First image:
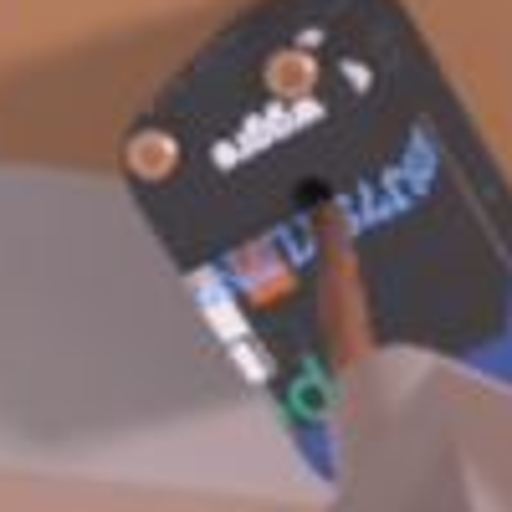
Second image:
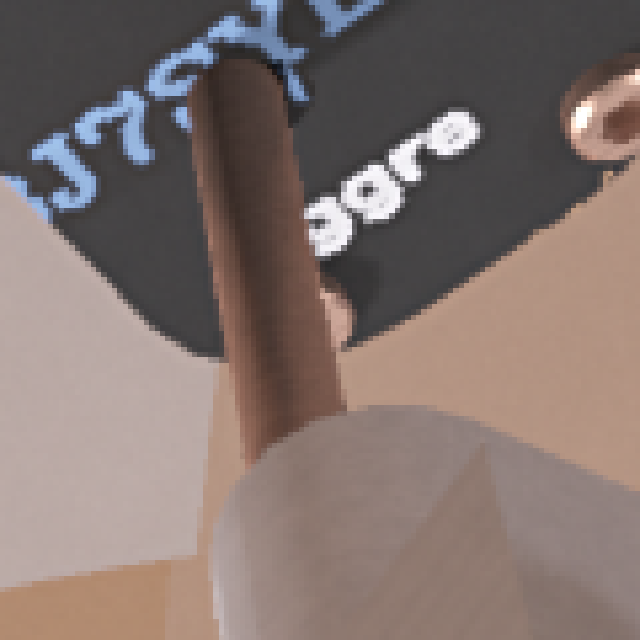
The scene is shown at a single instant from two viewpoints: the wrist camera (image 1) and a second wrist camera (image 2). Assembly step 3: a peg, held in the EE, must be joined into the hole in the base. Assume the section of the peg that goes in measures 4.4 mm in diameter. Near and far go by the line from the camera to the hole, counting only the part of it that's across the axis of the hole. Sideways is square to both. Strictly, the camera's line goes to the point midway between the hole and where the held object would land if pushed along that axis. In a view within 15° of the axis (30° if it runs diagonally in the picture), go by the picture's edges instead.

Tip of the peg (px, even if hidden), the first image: (326, 215)
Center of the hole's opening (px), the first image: (312, 198)
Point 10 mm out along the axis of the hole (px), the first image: (296, 228)
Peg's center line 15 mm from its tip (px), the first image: (339, 288)
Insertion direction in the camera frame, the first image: [0.14, -0.42, 0.90]
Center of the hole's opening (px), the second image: (261, 103)
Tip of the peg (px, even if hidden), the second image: (232, 92)
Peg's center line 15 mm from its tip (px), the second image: (266, 275)
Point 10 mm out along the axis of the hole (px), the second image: (338, 248)
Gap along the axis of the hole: 0.7 mm
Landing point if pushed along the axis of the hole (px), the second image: (227, 83)
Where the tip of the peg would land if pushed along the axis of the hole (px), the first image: (327, 213)
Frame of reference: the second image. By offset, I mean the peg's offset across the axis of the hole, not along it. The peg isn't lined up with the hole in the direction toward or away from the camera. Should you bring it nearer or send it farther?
Farther
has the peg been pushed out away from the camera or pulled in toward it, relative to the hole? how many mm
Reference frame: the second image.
pulled in toward the camera, 2.2 mm
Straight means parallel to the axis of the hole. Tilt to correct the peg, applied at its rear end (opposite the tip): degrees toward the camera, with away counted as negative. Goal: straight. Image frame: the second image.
-16°
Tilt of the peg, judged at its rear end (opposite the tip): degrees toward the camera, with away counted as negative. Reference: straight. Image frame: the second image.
16°
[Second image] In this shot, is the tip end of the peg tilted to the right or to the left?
It's tilted to the right.
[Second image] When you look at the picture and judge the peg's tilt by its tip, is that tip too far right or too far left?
The tip is too far right.
